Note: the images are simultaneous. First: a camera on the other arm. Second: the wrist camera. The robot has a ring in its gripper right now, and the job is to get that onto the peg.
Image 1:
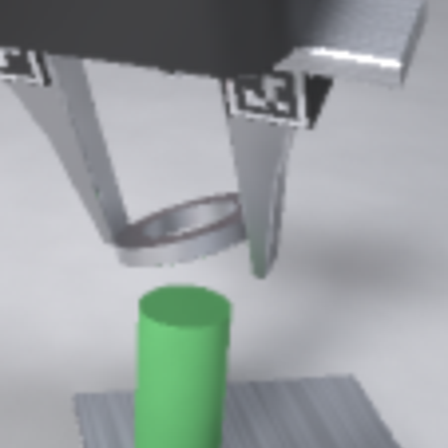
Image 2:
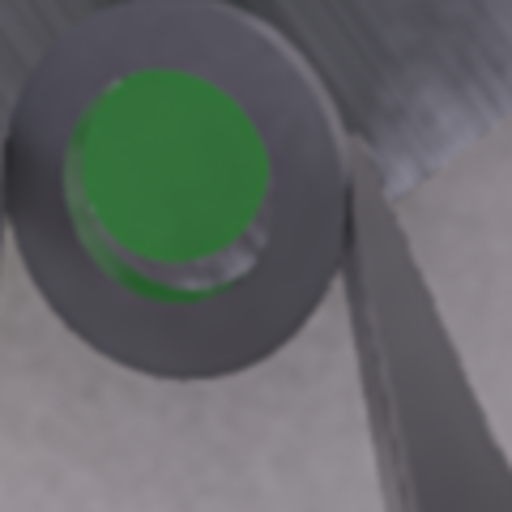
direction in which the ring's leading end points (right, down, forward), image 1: [0.27, 0.91, 0.32]
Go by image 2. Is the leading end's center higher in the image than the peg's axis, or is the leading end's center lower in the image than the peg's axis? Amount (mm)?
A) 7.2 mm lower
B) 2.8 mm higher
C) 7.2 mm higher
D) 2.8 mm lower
B
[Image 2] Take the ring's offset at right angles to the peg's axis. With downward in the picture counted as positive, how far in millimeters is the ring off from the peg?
-2.8 mm
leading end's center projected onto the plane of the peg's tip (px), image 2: (176, 138)
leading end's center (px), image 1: (194, 237)
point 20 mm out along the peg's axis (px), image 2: (179, 208)
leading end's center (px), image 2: (181, 174)
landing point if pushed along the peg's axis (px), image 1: (190, 301)
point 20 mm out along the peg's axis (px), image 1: (189, 230)
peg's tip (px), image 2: (174, 162)
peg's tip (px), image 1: (185, 305)
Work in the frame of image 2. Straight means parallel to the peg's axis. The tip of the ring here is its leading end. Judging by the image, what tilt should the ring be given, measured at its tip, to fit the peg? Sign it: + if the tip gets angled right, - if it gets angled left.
-21°
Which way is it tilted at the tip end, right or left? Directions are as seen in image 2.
right
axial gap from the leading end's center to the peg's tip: 17.1 mm
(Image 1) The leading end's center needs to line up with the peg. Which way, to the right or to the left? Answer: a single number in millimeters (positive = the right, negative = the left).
-1.3
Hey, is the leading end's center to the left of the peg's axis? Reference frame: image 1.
no
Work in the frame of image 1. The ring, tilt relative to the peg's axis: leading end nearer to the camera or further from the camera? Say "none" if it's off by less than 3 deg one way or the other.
nearer
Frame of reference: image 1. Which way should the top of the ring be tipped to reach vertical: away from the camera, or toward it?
toward
